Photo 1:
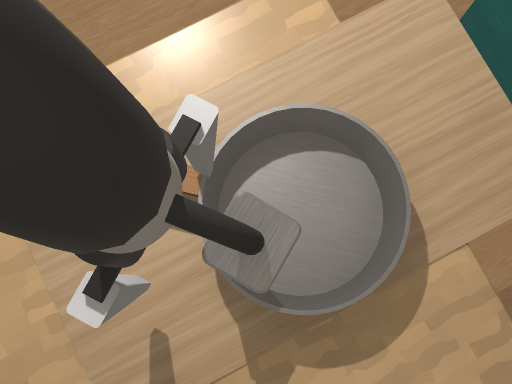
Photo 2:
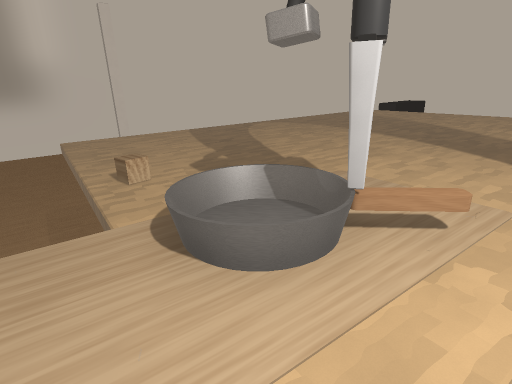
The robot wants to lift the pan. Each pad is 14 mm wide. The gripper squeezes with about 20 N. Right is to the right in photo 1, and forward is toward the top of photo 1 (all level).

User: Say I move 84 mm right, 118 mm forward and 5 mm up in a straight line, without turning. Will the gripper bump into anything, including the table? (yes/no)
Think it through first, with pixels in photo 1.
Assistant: Path of the gripper's tip: (173, 225) to (280, 79)
Height above the table: 43 mm to 48 mm
Nothing is in the way.
Answer: no
